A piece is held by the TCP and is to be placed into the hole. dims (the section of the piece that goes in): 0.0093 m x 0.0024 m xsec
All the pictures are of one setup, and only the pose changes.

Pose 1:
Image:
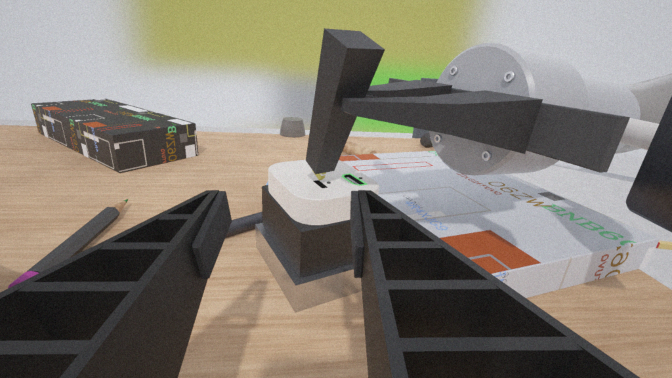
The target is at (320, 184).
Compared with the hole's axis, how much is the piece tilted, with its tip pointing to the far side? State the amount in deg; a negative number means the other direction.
19.2
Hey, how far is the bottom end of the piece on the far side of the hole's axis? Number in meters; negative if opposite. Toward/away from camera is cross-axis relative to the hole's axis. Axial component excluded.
0.0039
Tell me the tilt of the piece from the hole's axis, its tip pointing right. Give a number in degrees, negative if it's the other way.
-10.0
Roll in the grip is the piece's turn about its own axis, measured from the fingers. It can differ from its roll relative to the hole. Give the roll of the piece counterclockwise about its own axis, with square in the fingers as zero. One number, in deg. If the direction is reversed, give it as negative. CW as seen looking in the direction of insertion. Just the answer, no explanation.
7.0
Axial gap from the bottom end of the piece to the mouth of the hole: 0.0030 m

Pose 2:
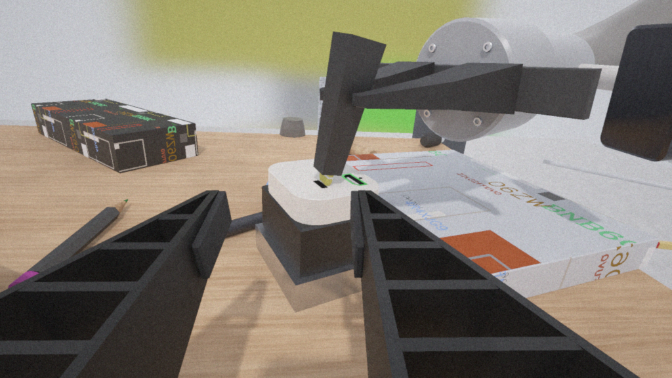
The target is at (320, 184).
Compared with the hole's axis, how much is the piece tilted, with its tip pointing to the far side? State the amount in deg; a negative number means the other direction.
-0.4
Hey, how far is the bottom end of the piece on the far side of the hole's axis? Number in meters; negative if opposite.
0.0009
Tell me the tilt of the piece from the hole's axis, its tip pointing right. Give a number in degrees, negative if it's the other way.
-9.8
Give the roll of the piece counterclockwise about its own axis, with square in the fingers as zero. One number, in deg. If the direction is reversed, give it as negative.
-7.2
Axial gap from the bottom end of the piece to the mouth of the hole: 0.0005 m

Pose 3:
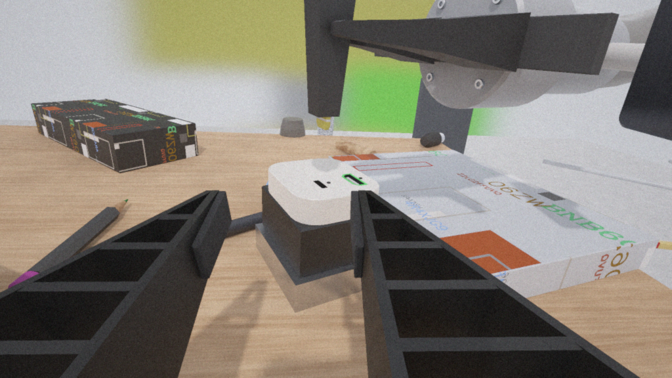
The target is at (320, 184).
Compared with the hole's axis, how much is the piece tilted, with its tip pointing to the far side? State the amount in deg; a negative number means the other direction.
0.0
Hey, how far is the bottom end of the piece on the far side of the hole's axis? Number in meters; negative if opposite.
0.0000
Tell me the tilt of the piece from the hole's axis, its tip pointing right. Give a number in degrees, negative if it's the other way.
0.0
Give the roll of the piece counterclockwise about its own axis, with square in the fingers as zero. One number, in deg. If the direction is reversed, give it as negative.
0.0
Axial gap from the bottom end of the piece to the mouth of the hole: 0.0266 m

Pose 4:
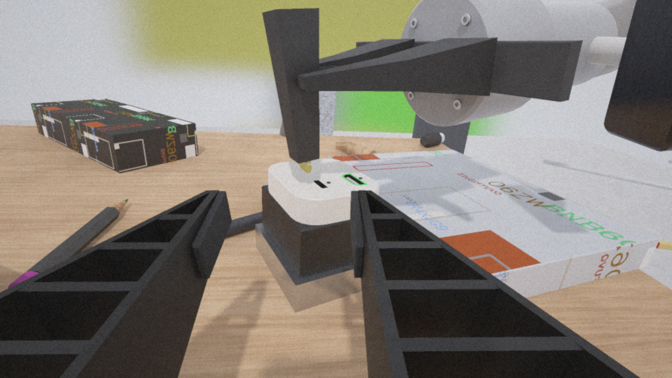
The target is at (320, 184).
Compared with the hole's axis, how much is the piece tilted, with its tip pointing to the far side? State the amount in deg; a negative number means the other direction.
2.3
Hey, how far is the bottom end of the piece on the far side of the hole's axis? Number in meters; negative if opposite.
-0.0027
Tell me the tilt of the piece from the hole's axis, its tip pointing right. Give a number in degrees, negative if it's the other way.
6.8
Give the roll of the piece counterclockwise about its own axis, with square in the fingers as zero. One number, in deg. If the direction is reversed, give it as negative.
0.0
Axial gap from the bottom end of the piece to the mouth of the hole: 0.0076 m

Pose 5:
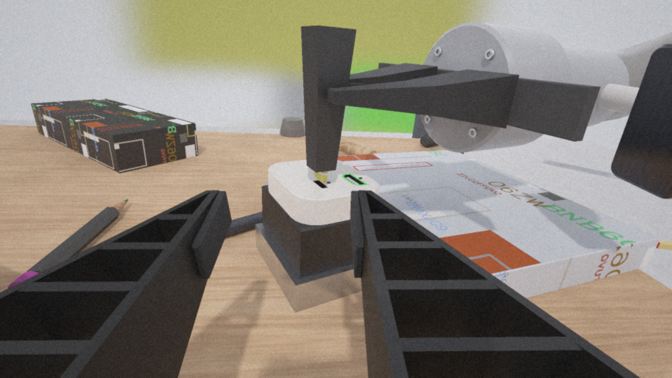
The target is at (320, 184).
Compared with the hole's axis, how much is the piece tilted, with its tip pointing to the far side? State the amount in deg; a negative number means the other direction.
-0.1
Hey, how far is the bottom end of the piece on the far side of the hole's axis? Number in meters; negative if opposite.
-0.0004
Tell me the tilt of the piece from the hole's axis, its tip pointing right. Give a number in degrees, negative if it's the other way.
-0.1
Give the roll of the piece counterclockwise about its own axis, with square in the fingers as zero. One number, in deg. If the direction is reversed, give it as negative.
2.0
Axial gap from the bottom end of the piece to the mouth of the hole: 0.0024 m

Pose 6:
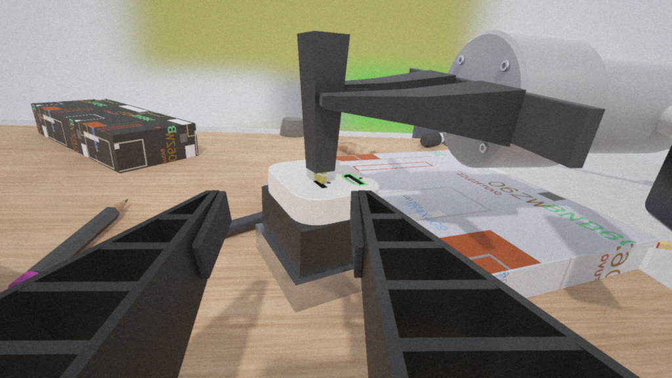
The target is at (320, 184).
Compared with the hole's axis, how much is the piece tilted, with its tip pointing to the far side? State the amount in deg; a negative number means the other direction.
-3.1
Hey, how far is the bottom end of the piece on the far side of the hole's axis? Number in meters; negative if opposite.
0.0028
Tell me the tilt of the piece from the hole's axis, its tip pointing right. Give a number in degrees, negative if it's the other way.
1.5
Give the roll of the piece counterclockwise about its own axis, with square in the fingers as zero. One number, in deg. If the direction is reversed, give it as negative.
17.0
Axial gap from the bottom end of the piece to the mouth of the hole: 0.0004 m

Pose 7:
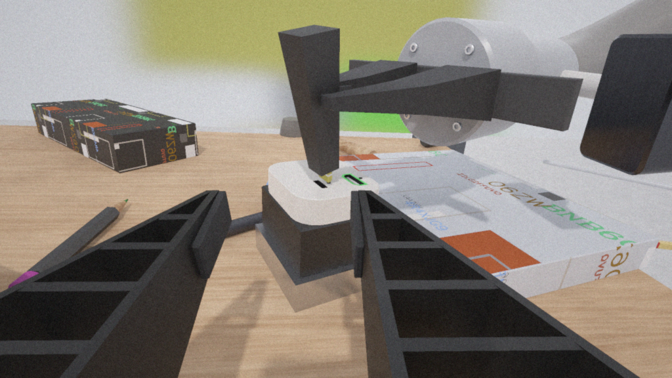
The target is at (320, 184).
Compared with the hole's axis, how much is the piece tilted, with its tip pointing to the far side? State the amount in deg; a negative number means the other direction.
12.0
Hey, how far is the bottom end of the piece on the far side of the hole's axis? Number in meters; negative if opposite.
0.0007
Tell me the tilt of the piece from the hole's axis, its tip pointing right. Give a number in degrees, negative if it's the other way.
8.2
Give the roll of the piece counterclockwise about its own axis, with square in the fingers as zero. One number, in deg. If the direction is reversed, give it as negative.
-0.5
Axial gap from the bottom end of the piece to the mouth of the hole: 0.0025 m
